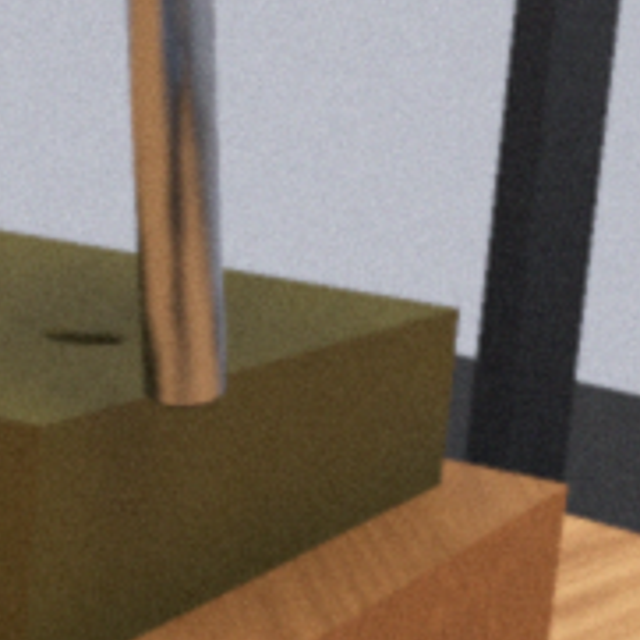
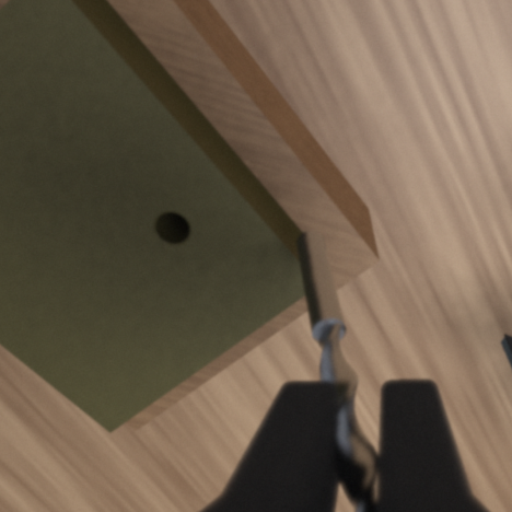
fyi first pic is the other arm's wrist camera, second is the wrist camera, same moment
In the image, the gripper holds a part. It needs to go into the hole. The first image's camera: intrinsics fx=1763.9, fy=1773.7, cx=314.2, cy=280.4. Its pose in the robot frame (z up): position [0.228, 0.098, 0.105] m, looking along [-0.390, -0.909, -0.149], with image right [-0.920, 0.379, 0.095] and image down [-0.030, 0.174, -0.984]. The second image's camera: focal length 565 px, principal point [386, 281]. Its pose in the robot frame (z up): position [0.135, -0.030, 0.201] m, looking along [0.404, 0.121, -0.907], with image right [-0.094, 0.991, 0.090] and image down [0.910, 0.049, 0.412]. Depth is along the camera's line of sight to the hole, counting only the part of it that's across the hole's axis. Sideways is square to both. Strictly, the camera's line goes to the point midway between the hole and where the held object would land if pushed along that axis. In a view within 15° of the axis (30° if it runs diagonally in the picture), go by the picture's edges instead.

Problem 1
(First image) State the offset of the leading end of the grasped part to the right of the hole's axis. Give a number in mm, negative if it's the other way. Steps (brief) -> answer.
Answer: Leading end at [185, 395], hole at [84, 335]
Gap along the axis ≈ 1.7 mm
Pushed straight in, it lands at [183, 417]
Its miss has a component of 104.2 px to the right
Scale that way ≈ 11.41 px/mm
Offset = 104.2 / 11.41 = 9.1 mm
Answer: 9.1

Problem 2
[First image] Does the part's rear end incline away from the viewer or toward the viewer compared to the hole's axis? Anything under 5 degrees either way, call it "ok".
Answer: Toward

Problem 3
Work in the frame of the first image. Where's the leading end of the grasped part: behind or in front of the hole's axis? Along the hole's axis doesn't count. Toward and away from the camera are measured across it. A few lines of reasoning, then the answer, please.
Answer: The first image: leading end at [185, 395], hole at [84, 335]
The second image: leading end at [310, 241], hole at [172, 229]
Let g be the gap along the axis, d the offset away from the first image's camera, and s the offset to the right in the first image
s ≈ 9.1 mm
In the first image it looks -4.2 mm out along the axis: 0.98 g + 0.19 d - 0.01 s = -4.2
In the second image it looks 26.1 mm across the axis (right is positive): -0.95 d - 0.32 s = 26.1
Solving: g = 1.7 mm, d = -30.5 mm
Answer: In front
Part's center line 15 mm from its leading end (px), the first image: [178, 215]
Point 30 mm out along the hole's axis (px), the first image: [108, 21]
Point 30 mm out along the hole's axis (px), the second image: [131, 282]
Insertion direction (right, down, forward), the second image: [-0.09, -0.41, 0.91]
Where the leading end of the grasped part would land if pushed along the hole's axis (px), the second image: [310, 238]
